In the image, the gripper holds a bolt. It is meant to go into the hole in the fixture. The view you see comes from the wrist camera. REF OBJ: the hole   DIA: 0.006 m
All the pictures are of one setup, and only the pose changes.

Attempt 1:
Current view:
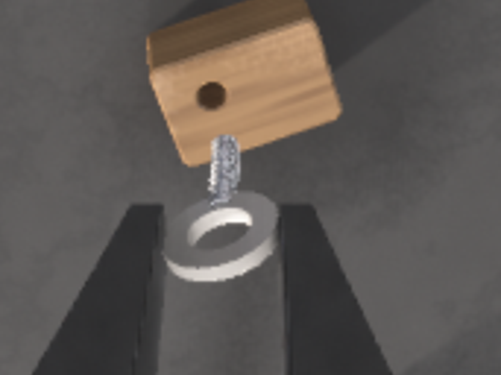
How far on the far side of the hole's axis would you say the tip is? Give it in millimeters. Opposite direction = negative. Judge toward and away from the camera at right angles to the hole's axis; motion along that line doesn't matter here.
2.0
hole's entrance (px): (212, 96)

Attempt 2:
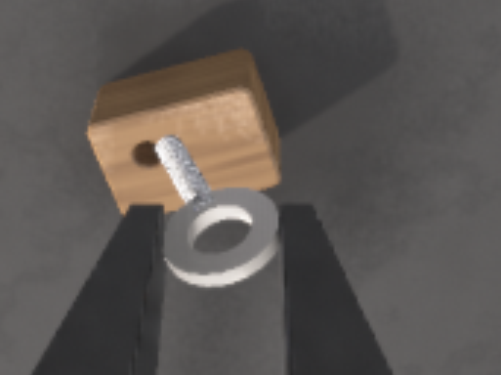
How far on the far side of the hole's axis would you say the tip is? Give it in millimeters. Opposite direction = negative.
-11.2
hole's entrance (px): (148, 155)
